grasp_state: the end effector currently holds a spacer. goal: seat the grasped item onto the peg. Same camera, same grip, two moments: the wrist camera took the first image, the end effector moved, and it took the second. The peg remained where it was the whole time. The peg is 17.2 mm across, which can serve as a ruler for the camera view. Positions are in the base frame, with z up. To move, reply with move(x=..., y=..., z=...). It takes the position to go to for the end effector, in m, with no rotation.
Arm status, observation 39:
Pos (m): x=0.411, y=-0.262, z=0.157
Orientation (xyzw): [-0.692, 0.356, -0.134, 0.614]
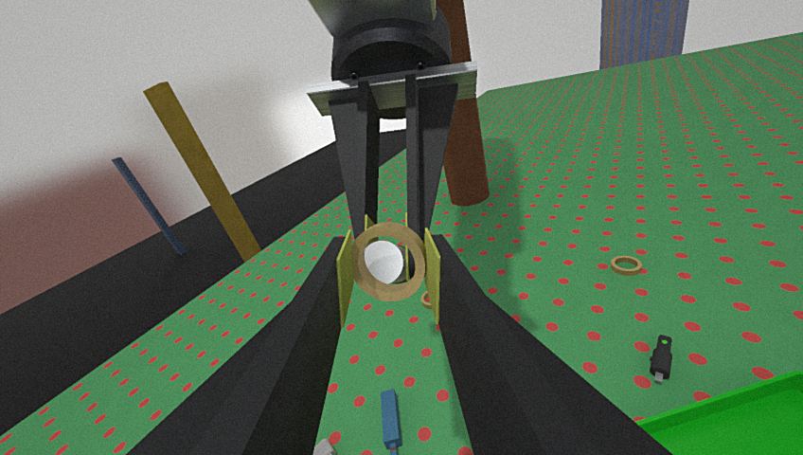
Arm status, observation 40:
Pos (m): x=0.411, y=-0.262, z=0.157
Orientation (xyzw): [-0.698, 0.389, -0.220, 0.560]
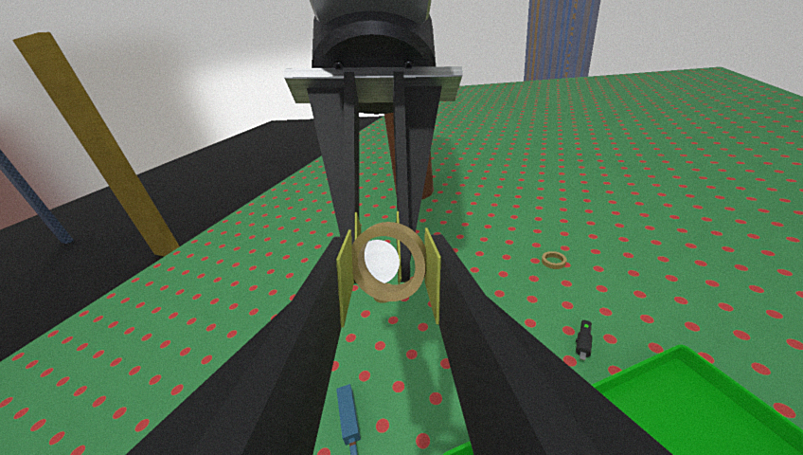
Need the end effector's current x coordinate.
0.411
